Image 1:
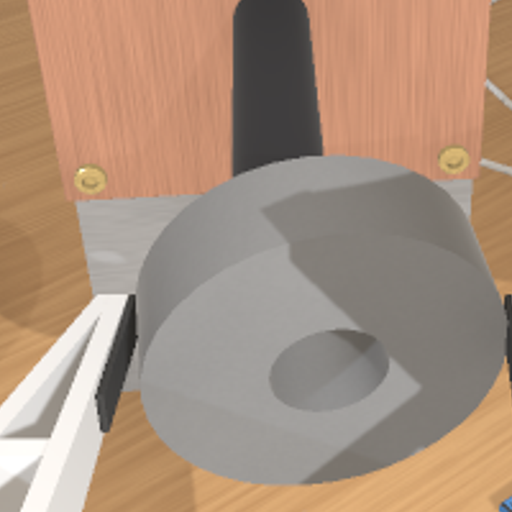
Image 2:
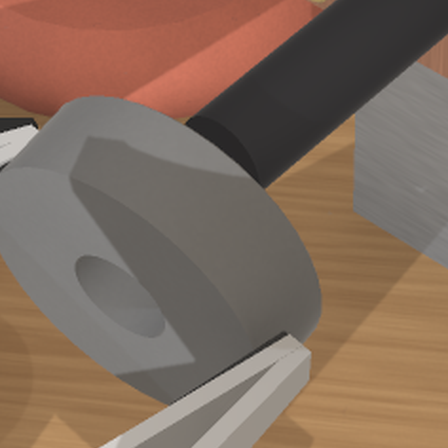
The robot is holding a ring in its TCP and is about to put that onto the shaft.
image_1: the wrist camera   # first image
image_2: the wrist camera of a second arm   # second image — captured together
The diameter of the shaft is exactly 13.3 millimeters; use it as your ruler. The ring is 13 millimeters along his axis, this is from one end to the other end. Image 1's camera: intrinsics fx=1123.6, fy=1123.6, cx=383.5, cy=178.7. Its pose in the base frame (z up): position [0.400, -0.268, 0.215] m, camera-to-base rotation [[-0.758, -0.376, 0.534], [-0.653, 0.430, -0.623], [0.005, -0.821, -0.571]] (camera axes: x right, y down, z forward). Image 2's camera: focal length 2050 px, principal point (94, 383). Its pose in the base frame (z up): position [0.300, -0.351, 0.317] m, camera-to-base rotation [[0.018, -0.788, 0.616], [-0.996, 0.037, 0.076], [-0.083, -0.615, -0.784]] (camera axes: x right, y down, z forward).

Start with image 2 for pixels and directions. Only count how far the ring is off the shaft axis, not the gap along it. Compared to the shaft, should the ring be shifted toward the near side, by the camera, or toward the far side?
Toward the far side, 1 mm.
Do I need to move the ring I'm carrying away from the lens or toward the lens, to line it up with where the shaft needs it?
I need to move it away from the lens.
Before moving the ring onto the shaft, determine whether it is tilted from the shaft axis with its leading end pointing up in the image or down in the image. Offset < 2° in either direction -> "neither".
up
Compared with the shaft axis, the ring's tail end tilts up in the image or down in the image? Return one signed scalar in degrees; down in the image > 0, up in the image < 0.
8
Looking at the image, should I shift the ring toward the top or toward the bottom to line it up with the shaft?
Shift it toward the top of the image.
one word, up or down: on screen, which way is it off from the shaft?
down
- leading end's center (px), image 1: (311, 289)
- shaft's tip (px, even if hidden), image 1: (281, 232)
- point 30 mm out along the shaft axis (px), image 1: (289, 399)
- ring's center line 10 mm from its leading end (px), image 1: (325, 349)
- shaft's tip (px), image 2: (220, 159)
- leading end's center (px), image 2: (183, 224)
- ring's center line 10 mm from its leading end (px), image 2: (136, 278)
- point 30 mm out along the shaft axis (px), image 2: (57, 294)
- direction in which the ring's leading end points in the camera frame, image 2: [0.61, -0.70, 0.37]
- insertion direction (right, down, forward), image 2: [0.70, -0.60, 0.40]
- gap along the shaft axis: 11 mm
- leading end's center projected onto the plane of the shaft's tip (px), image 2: (240, 176)
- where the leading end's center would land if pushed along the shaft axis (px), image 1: (307, 236)
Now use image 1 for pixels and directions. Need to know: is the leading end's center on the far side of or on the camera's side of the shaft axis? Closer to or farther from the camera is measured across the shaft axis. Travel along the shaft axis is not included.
far side
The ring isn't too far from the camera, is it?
Yes, it is.
